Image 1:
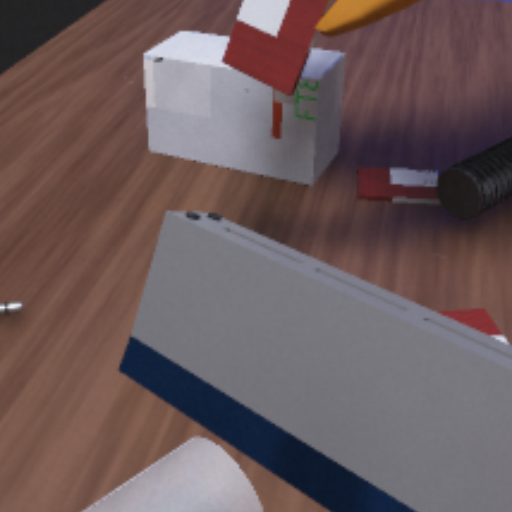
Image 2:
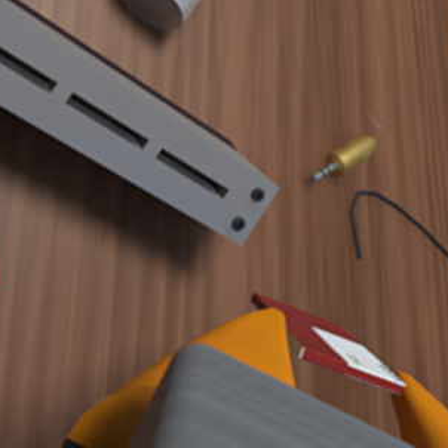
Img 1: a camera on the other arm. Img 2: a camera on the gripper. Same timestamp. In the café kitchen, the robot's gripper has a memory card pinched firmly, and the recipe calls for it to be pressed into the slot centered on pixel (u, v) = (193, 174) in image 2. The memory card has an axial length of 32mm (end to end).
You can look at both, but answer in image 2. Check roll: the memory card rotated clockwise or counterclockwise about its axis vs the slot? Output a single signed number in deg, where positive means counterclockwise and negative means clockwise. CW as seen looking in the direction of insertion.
+8
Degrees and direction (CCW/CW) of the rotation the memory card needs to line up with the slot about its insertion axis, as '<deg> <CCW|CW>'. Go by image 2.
8 CW
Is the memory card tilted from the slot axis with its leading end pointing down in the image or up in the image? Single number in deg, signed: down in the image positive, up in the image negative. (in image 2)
+11
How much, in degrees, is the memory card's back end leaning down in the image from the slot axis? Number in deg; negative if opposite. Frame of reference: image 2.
-11
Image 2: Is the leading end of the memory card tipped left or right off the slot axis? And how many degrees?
4° right
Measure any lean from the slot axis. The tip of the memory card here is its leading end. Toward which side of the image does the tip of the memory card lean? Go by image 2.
Right
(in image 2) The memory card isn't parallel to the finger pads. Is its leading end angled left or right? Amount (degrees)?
14° left
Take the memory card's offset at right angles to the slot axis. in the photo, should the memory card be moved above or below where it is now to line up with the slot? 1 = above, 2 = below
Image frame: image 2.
1
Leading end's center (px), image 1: [256, 78]
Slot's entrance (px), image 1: [263, 245]
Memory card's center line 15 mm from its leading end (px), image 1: [275, 28]
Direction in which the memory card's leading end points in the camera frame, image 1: [-0.33, 0.87, 0.36]
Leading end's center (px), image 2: [294, 312]
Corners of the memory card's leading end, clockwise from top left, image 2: [253, 291], [337, 324], [334, 332], [249, 300]
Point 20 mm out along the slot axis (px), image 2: [214, 200]
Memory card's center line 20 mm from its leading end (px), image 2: [328, 346]
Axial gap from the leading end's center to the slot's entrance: 41.3 mm
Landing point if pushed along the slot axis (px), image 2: [236, 238]
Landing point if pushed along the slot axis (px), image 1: [215, 215]
